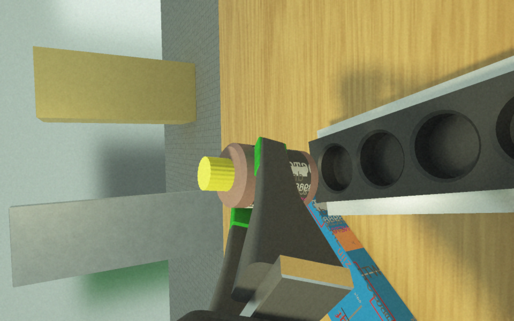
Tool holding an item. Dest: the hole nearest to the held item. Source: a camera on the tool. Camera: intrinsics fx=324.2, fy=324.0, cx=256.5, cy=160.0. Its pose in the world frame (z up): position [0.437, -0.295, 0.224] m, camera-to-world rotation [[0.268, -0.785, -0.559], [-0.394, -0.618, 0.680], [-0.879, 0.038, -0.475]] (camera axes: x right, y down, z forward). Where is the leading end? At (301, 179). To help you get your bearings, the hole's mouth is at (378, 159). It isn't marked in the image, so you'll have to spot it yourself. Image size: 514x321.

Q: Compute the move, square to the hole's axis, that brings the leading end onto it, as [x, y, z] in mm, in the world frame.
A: [4.1, 9.0, 0.0]
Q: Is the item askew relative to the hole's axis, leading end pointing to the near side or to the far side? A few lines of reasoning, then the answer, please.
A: If it were straight, the item would be seen about 54° from end-on
It's seen about 51° from end-on
Its back end leans 54 - 51 = 3° to the near side, so its leading end points to the far side
So: Far side
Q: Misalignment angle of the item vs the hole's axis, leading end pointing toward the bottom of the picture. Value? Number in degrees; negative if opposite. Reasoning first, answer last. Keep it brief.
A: Leading end at (301, 179)
50 mm back along its center line: (219, 174)
If it were straight, that would be at (217, 186)
The difference has a component of 11.8 px toward the top of the picture
At about 2.09 px/mm, that's 11.8 / 2.09 = 5.6 mm
Its back end leans asin(5.6 / 50) = 6° that way, so its leading end points toward the bottom of the picture
So: 6
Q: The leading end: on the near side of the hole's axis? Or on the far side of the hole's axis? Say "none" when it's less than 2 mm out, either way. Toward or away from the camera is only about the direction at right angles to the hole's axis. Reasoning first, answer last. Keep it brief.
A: Leading end at (301, 179), hole at (378, 159)
Gap along the axis ≈ 66.2 mm
Pushed straight in, it lands at (384, 172)
Its miss has a component of 4.8 px to the near side
Scale that way ≈ 1.23 px/mm
Offset = 4.8 / 1.23 = 3.9 mm
So: Near side
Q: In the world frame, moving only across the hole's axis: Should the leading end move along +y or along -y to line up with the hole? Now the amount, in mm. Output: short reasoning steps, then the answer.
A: Move toward the bottom of the picture ≈ -9.1 mm, along [-0.74, -0.67, 0.00]
Move to the far side ≈ 3.9 mm, along [-0.67, 0.74, 0.00]
y: -9.1 × -0.67 + 3.9 × 0.74 = 9.0 mm
So: 9.0 mm +y
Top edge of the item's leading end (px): (302, 154)
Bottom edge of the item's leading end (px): (301, 204)
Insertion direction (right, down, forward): [0.88, -0.04, 0.47]
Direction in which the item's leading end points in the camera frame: [0.85, 0.08, 0.52]
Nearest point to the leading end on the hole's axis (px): (296, 163)
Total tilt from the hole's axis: 7°
